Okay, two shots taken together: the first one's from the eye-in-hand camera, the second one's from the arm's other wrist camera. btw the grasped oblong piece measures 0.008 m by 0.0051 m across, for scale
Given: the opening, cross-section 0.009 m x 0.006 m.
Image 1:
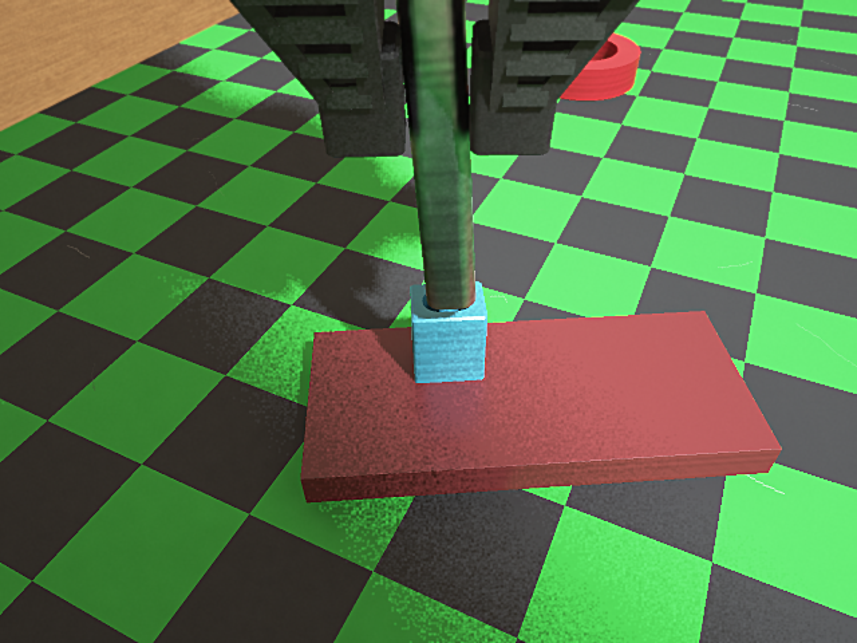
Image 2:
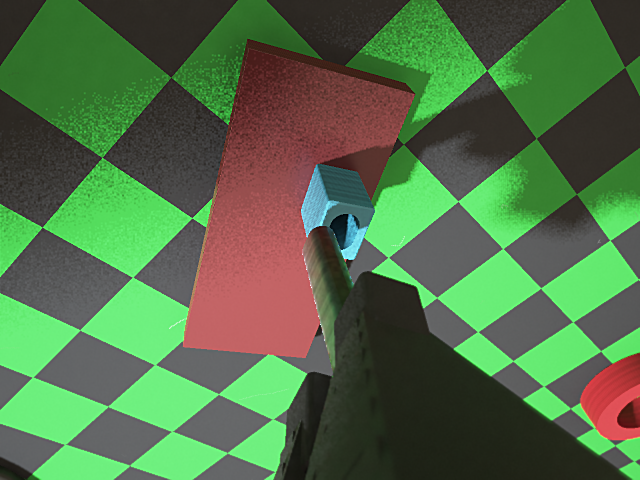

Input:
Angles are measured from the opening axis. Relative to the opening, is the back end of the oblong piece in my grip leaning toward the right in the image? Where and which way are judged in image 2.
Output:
Yes
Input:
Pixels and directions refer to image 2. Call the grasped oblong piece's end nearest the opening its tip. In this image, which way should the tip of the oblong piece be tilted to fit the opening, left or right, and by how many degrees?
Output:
Right, 2 degrees
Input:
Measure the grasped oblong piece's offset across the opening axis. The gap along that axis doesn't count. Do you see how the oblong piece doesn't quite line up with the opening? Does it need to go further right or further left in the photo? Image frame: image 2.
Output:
It needs to go further right.
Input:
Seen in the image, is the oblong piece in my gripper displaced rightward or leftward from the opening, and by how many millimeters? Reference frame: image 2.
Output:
Leftward, 5.1 mm
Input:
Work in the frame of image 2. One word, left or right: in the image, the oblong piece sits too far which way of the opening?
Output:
left
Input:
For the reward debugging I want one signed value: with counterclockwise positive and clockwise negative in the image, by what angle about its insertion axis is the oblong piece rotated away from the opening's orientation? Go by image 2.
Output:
-4°
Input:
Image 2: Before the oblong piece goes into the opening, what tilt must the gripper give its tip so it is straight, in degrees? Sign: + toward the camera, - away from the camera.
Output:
+3°
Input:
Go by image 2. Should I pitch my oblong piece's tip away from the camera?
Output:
No.
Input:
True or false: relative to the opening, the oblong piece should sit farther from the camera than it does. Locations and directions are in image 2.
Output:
True
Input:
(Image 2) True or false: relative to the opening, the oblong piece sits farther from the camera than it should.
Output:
False
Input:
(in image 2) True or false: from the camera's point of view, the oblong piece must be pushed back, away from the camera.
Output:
True
